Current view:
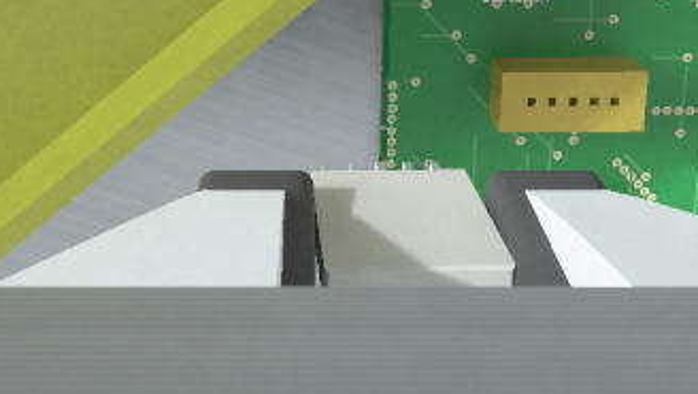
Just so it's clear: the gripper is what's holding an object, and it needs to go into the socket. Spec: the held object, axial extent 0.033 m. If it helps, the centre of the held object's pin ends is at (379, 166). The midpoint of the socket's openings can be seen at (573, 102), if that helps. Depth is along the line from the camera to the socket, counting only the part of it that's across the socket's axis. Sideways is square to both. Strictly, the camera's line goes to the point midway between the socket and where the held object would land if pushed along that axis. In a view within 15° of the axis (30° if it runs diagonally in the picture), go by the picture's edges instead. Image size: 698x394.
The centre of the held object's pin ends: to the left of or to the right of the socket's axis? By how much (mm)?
20.9 mm left
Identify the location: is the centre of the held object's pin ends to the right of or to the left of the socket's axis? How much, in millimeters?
20.9 mm left
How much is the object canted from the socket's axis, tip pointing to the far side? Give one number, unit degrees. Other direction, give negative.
+1
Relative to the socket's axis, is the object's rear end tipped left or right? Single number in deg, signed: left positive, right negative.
-1
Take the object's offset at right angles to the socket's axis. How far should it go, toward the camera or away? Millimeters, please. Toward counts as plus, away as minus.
-16.6 mm
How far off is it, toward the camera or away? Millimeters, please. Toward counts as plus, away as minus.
+16.6 mm
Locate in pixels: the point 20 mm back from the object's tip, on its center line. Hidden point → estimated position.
(401, 232)
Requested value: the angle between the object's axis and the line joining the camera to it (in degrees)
16
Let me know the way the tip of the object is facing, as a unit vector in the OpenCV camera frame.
[-0.03, -0.31, 0.95]
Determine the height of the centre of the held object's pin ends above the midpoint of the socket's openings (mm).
35.9
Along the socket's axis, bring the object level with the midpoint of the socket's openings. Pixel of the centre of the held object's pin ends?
(354, 79)
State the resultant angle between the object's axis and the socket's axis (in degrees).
1
